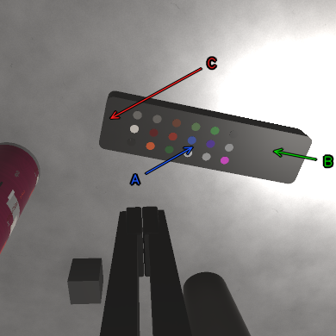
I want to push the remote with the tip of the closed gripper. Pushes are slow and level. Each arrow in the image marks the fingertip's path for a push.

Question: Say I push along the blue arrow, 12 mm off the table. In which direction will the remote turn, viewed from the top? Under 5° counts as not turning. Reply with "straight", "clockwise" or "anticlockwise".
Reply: clockwise
